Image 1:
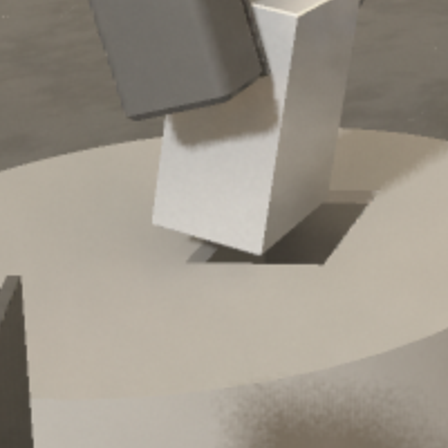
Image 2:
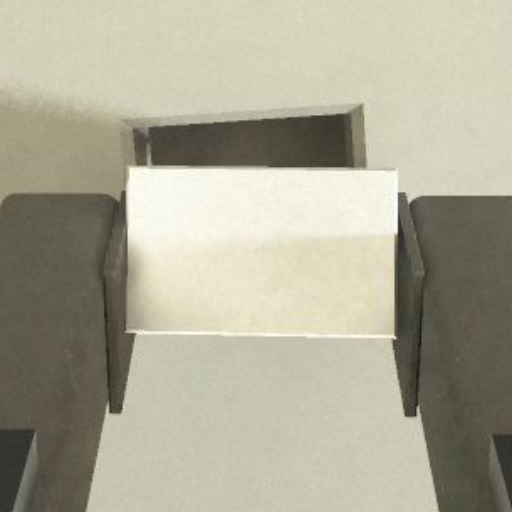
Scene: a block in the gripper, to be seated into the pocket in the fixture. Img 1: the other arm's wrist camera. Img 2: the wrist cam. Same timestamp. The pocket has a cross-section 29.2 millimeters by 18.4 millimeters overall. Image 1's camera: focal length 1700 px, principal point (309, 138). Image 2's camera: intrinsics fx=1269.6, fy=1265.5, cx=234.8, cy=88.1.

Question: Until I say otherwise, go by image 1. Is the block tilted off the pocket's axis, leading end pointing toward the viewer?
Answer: No

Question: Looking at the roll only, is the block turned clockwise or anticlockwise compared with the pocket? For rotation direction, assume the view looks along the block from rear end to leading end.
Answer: Clockwise

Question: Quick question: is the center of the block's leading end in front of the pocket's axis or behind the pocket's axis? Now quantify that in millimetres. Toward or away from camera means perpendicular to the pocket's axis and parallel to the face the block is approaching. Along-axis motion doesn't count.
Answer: 1.2 mm in front

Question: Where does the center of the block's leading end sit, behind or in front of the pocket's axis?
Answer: In front

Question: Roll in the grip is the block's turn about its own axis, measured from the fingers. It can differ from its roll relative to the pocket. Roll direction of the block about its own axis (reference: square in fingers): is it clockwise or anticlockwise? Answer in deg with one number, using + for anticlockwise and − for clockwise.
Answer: 0

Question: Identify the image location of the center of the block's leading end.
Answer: (242, 212)

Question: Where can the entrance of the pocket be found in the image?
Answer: (286, 225)

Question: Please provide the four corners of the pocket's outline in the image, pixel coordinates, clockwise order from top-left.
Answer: (258, 193), (367, 194), (318, 260), (198, 258)

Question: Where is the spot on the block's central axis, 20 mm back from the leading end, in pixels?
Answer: (261, 87)

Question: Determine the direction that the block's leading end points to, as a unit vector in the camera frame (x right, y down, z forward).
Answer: [-0.15, 0.94, 0.32]

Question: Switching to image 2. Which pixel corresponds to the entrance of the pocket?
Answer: (246, 190)

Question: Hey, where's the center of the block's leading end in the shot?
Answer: (273, 236)

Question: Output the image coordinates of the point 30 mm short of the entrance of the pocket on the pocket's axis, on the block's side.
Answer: (242, 257)

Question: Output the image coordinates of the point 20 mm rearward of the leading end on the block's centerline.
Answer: (267, 243)

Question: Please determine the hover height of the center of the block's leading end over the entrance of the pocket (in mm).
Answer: 3.2

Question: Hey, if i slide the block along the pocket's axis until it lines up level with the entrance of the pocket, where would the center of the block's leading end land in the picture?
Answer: (273, 229)

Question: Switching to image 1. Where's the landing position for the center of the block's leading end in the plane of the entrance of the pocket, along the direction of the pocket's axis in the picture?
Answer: (244, 232)

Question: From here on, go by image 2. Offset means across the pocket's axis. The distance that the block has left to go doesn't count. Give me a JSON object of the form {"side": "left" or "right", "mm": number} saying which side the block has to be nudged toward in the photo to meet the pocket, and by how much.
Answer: {"side": "left", "mm": 3.7}

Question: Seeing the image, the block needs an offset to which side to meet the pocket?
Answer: The left
